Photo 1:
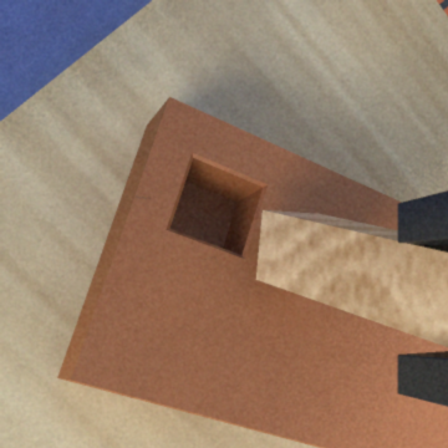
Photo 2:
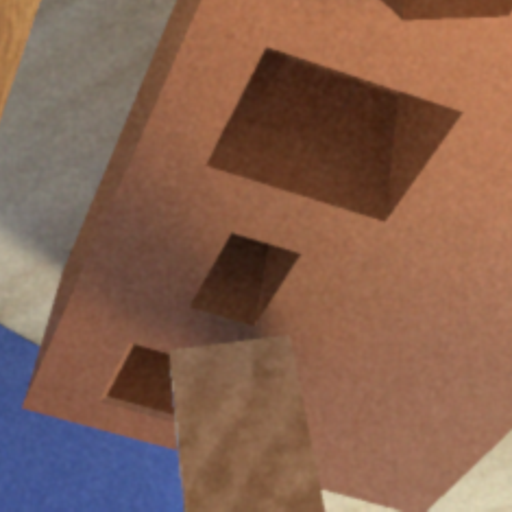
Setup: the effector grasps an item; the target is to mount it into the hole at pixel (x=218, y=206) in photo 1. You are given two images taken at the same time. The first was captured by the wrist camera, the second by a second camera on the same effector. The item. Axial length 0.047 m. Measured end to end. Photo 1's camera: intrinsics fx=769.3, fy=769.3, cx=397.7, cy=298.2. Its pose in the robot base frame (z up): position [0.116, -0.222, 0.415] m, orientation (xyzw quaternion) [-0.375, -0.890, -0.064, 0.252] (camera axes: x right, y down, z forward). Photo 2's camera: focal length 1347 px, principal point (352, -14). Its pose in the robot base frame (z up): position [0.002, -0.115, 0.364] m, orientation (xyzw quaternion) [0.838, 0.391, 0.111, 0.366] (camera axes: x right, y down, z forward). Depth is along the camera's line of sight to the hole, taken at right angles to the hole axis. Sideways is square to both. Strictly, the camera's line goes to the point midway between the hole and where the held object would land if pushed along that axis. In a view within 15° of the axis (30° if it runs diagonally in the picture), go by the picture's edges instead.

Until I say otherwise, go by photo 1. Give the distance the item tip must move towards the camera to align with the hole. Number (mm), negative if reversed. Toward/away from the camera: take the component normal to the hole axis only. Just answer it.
5.9
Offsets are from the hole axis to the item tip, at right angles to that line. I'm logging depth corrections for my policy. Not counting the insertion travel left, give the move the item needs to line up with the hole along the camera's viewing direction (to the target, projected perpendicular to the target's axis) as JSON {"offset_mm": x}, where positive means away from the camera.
{"offset_mm": -5.9}
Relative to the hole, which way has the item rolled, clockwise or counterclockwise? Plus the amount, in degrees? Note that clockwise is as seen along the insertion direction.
counterclockwise, 19 deg
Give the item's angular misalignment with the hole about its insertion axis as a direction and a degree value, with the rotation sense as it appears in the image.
anticlockwise 19 deg
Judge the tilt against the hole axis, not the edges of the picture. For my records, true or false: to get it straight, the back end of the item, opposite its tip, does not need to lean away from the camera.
True
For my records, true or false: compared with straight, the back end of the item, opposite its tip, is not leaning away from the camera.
False
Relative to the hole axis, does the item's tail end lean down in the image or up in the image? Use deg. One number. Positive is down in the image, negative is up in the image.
20
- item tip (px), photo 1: (288, 245)
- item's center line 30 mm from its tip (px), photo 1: (420, 282)
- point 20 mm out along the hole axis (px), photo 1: (263, 179)
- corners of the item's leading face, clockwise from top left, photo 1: (262, 210), (319, 213), (312, 279), (256, 279)
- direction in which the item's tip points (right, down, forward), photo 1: [-0.67, -0.21, 0.72]
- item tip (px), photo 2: (231, 384)
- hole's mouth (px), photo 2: (176, 390)
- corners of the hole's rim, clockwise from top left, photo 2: (133, 346), (251, 380), (216, 431), (104, 400)
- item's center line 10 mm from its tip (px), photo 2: (245, 476)
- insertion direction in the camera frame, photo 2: [0.10, -0.70, 0.71]
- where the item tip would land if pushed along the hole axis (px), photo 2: (238, 345)
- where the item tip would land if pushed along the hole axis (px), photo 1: (279, 249)
